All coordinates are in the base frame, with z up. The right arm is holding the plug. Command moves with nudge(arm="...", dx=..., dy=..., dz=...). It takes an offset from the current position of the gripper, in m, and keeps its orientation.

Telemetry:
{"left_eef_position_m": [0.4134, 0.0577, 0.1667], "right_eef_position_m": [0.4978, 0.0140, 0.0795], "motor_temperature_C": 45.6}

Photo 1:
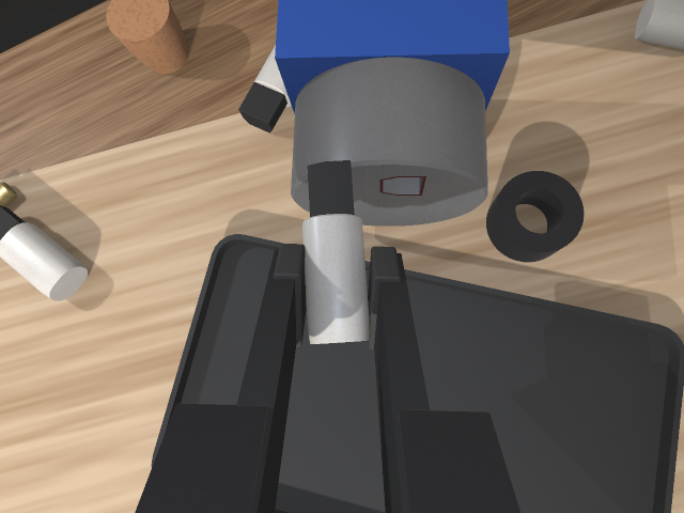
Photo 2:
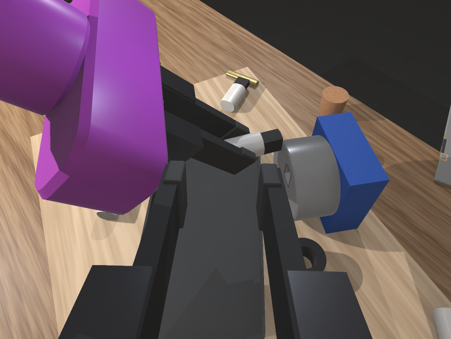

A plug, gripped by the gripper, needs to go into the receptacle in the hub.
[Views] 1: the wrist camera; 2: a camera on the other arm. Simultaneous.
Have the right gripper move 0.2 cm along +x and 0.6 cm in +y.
nudge(arm="right", dx=0.0020, dy=0.0060, dz=0.0000)
